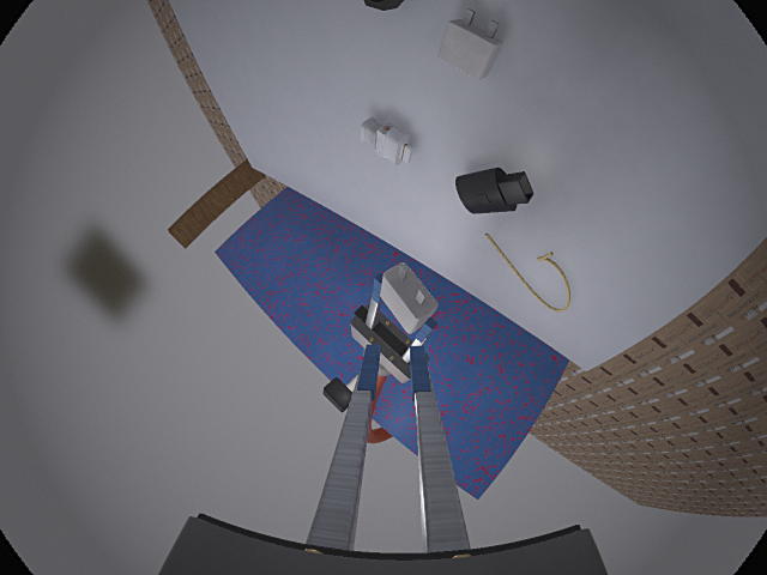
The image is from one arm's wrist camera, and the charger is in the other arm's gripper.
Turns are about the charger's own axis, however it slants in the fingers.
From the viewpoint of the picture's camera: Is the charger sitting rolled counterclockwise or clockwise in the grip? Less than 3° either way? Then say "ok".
Clockwise

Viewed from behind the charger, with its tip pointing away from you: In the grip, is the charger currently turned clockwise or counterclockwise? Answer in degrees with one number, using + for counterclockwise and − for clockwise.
12

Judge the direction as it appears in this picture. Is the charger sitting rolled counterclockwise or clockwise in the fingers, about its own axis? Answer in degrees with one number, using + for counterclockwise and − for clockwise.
-12
